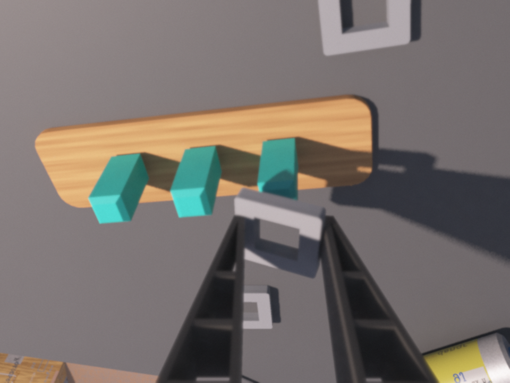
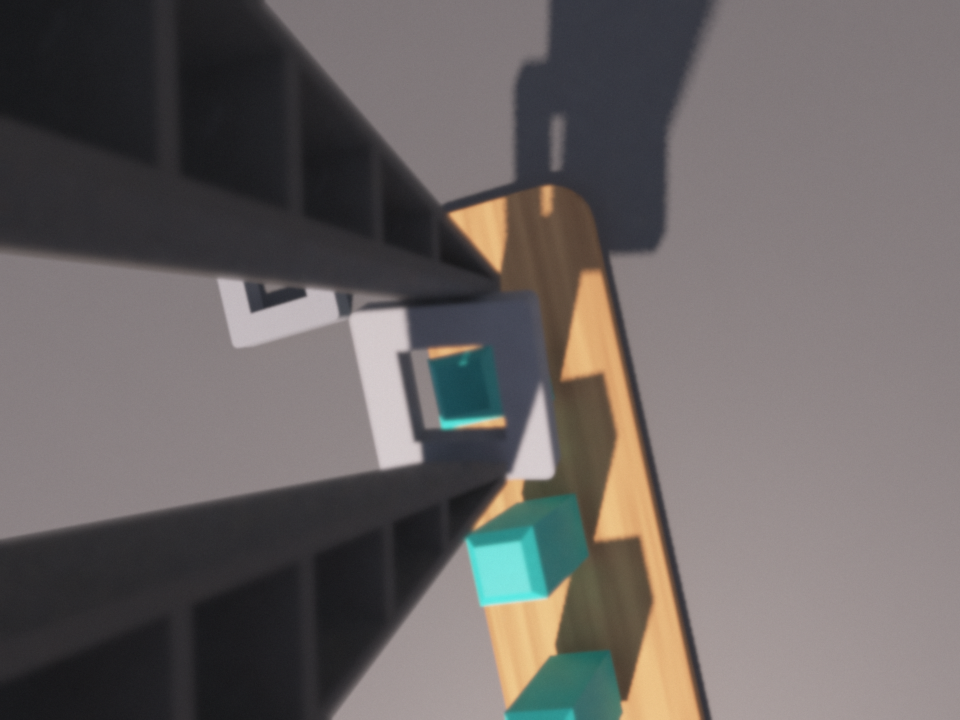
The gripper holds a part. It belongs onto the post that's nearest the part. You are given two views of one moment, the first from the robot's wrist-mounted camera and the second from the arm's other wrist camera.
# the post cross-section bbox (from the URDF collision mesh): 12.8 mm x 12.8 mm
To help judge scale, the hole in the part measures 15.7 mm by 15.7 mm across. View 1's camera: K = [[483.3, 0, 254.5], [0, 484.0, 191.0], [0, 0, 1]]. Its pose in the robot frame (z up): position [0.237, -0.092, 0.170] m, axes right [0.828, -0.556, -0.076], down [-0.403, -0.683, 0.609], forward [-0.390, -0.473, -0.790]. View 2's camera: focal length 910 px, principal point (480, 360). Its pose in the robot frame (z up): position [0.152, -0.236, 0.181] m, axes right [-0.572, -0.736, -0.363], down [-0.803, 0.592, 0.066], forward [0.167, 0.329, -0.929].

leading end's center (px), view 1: (281, 228)
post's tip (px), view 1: (277, 199)
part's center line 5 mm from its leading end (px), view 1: (276, 238)
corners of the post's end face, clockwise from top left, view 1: (263, 190), (288, 188), (291, 208), (267, 209)
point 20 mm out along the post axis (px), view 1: (275, 238)
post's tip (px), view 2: (462, 388)
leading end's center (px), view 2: (462, 382)
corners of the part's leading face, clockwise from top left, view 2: (361, 302), (537, 288), (562, 462), (395, 465)
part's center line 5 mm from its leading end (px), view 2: (452, 394)
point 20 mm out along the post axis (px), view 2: (412, 400)
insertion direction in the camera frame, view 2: [0.36, -0.07, 0.93]
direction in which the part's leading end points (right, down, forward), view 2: [0.27, -0.35, 0.90]
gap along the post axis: 10.2 mm
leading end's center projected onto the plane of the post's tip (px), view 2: (484, 377)
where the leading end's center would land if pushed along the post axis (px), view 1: (282, 208)
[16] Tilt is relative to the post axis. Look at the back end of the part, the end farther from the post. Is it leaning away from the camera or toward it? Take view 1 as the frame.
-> Away
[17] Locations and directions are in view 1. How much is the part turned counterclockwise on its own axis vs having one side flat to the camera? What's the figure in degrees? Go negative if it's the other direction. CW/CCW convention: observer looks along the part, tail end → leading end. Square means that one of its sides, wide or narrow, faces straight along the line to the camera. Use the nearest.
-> 16
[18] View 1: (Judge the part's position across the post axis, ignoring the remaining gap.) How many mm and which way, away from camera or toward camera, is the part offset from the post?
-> 4.3 mm away from the camera.
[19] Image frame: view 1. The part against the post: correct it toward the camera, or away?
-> toward the camera
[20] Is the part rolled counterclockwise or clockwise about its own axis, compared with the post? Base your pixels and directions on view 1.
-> clockwise
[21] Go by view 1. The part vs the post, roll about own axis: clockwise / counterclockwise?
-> clockwise
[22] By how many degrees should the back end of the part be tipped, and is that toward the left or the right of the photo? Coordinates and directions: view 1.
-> 17°, toward the right.
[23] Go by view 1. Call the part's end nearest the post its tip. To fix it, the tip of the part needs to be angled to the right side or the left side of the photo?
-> It needs to be angled to the left side.
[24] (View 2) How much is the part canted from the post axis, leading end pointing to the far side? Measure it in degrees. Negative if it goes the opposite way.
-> 0
